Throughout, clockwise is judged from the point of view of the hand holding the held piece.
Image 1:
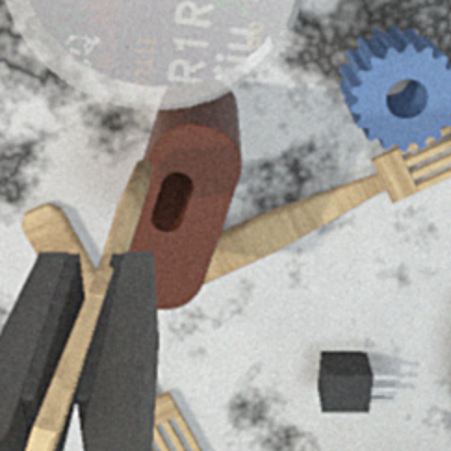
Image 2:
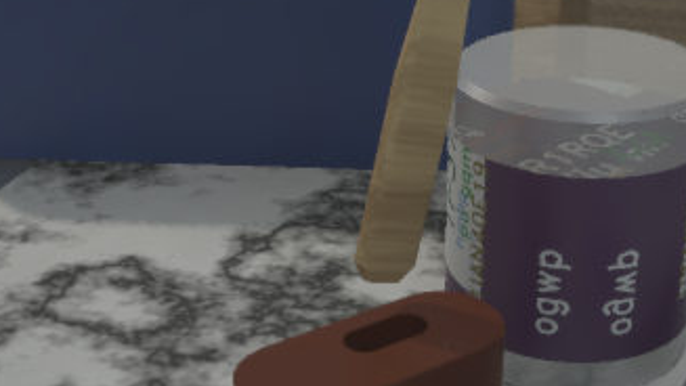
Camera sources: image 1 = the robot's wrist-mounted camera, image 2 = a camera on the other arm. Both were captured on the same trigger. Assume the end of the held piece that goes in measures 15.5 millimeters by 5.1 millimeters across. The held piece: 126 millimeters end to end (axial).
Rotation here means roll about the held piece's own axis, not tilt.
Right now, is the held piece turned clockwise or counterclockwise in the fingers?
Clockwise
